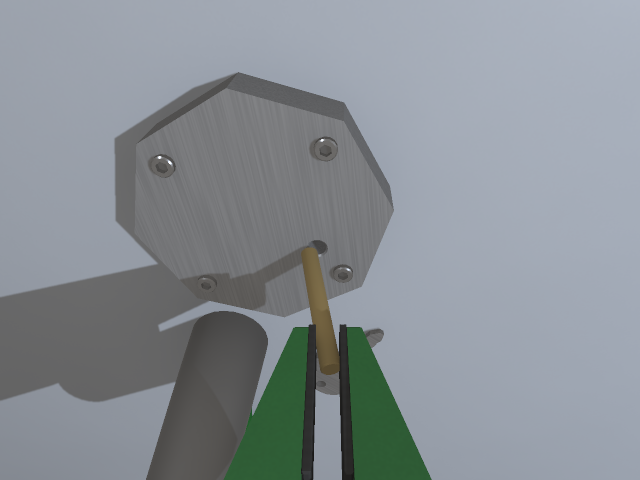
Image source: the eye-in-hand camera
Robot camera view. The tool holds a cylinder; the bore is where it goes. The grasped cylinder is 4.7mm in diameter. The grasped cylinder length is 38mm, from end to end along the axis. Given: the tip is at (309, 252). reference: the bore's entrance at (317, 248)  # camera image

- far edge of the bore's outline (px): (316, 255)
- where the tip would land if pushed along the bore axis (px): (309, 251)

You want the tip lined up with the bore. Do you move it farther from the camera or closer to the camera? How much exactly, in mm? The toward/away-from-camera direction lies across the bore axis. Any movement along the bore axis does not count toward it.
1.4 mm closer

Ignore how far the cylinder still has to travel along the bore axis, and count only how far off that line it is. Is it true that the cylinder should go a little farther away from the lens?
No
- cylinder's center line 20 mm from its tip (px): (319, 306)
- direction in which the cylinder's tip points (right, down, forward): [-0.16, -0.65, 0.74]

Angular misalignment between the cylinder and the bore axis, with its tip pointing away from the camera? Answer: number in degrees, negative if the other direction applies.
-4

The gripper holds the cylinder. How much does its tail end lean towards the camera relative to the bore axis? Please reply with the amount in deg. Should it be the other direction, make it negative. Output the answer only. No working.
-4

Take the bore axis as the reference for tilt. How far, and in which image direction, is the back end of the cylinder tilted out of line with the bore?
12° to the right

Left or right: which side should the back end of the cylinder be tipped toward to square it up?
Left

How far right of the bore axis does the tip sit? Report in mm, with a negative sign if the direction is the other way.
-2.1

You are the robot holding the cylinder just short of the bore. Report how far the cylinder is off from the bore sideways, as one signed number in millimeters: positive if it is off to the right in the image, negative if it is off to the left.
-2.1 mm
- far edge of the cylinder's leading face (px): (308, 259)
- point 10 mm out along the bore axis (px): (315, 271)
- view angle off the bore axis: 36 degrees
